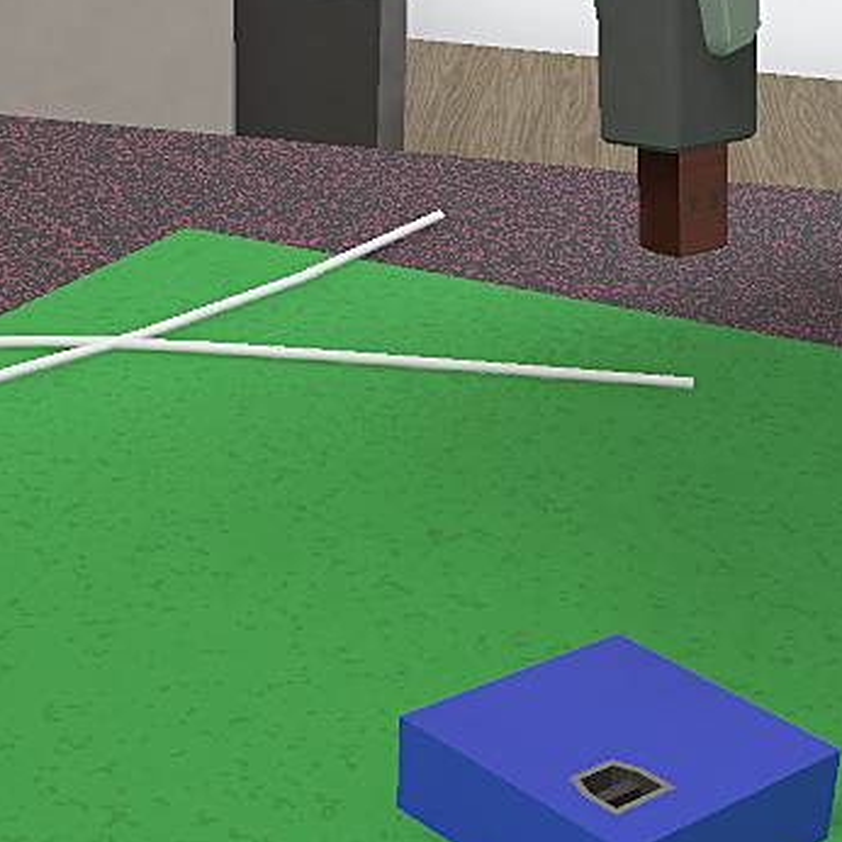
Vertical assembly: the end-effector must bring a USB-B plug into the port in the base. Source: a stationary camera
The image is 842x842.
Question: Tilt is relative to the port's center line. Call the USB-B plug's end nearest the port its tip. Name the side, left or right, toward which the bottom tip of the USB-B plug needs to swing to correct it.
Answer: left
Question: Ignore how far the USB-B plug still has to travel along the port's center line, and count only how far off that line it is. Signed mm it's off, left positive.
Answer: -1.2 mm
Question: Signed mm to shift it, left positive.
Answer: 1.2 mm
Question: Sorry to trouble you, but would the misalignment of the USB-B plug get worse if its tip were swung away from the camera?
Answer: No
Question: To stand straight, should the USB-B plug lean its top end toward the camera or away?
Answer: toward
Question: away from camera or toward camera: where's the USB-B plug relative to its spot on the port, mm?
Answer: away from camera, 0.9 mm
